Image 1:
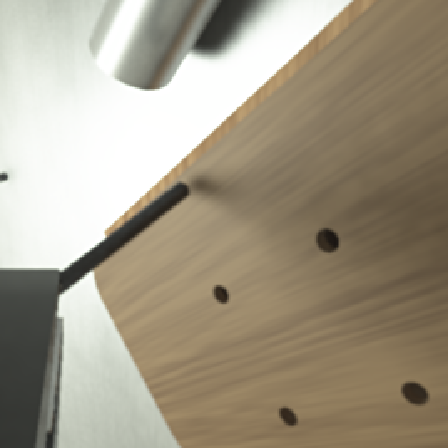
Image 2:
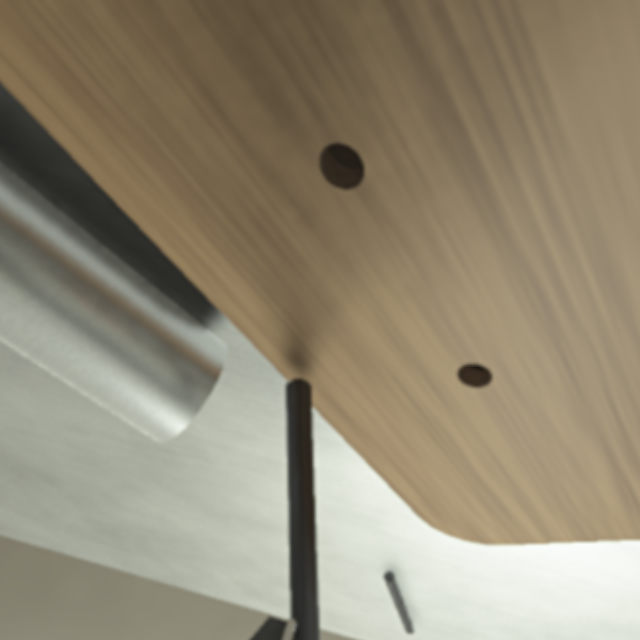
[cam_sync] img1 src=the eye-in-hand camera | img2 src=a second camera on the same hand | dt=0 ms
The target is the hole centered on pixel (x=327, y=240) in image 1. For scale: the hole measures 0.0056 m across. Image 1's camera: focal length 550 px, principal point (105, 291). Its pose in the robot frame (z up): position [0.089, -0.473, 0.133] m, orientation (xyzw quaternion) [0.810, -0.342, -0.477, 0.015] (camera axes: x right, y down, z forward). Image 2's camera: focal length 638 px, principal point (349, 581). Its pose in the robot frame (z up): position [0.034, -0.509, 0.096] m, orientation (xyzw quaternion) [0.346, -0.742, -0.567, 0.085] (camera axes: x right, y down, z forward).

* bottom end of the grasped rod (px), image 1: (185, 187)
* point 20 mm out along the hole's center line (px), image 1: (272, 271)
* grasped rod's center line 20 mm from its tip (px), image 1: (130, 229)
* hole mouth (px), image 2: (341, 167)
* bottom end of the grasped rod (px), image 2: (298, 382)
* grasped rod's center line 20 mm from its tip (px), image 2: (301, 487)
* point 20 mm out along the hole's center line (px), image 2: (291, 294)
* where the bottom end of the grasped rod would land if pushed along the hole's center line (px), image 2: (301, 373)
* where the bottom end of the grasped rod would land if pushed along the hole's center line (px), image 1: (190, 185)
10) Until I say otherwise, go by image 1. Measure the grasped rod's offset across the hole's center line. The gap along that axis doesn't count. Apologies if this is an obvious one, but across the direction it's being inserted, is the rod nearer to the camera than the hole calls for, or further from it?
further
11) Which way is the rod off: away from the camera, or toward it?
away
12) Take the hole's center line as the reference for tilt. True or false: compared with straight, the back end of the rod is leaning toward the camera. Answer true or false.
false
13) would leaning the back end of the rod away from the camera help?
no
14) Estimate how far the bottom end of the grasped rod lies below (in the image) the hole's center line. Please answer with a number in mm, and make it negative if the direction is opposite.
-25.2
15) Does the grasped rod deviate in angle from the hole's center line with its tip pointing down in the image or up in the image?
up
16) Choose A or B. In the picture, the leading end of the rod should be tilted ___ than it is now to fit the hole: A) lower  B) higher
A
